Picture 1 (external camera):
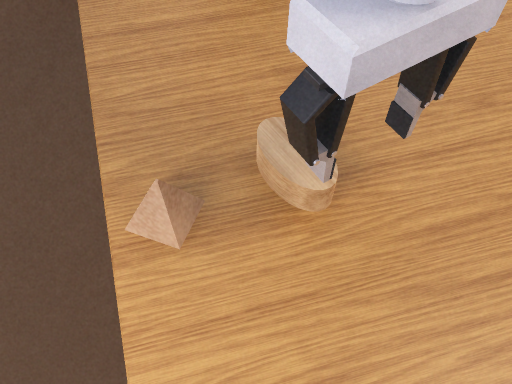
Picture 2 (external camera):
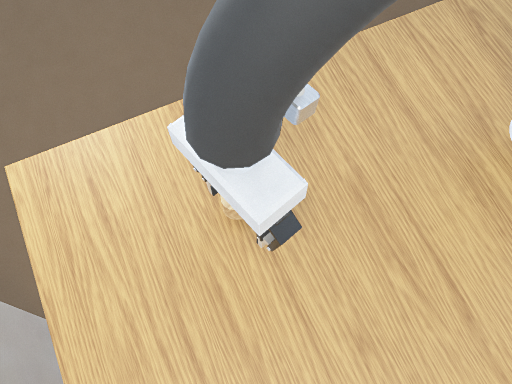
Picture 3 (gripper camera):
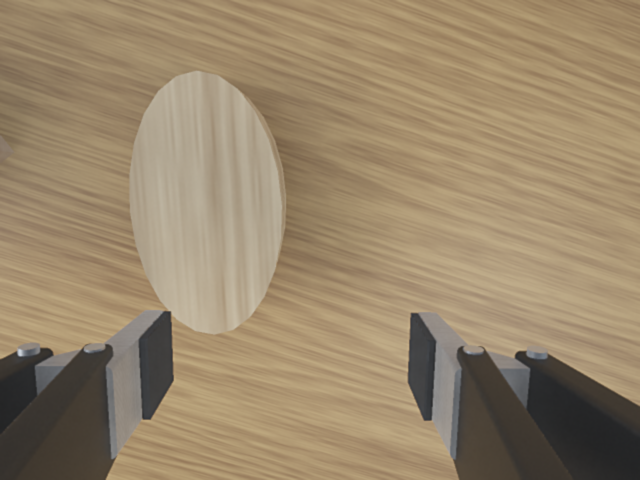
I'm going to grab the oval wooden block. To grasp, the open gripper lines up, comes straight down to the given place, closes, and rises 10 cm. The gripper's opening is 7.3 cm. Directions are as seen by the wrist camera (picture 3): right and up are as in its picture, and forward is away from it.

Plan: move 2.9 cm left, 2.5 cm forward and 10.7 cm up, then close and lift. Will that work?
No.

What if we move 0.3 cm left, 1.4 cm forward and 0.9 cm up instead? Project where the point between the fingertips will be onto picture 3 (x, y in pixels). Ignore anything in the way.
[283, 311]

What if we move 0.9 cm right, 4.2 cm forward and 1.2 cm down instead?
[321, 354]
